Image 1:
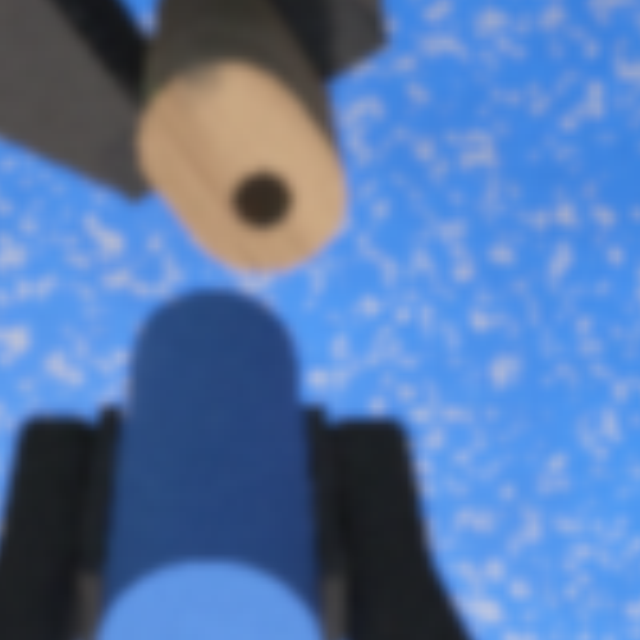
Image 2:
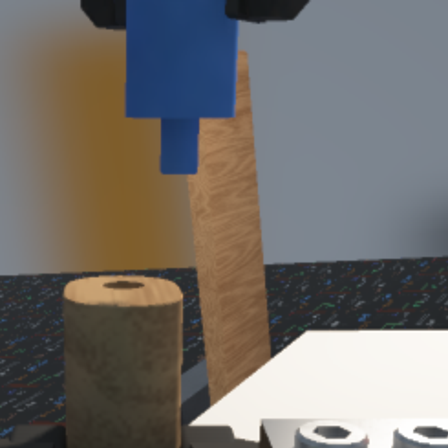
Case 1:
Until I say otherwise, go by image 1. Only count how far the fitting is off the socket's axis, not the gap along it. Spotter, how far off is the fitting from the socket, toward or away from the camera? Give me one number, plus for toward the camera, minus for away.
-6 mm
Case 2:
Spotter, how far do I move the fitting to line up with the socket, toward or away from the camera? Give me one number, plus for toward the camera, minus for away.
+6 mm
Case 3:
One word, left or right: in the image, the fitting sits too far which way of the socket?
left
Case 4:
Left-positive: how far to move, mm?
-4 mm
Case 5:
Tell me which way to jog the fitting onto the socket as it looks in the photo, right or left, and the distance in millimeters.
Right, 4 millimeters
